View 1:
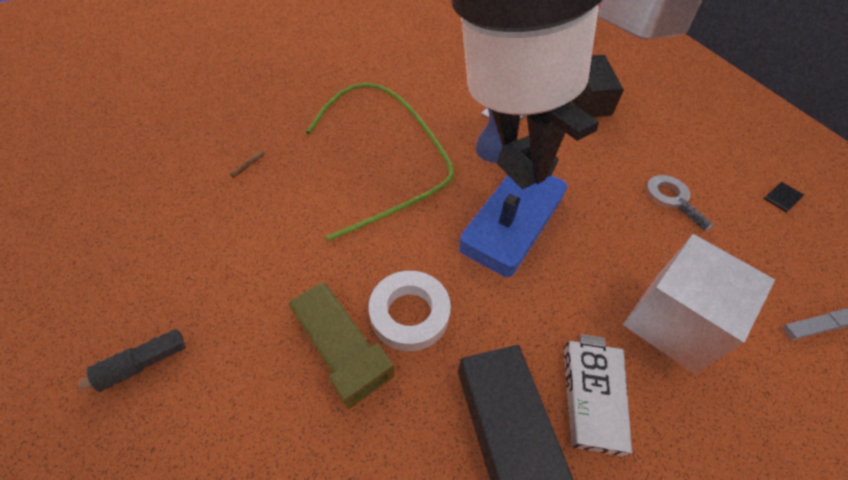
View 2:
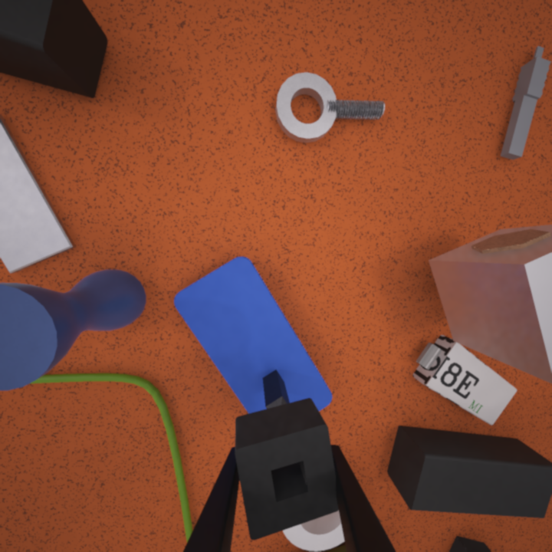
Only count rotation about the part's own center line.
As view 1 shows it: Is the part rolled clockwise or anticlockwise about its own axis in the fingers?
Anticlockwise

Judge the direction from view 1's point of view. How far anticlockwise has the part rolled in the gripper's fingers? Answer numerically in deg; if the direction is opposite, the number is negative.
+8

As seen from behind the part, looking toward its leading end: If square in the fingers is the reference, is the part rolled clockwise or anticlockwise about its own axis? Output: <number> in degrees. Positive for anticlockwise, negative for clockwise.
+8

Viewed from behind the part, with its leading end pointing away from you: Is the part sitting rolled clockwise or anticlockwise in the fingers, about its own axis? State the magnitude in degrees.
Anticlockwise, 8°
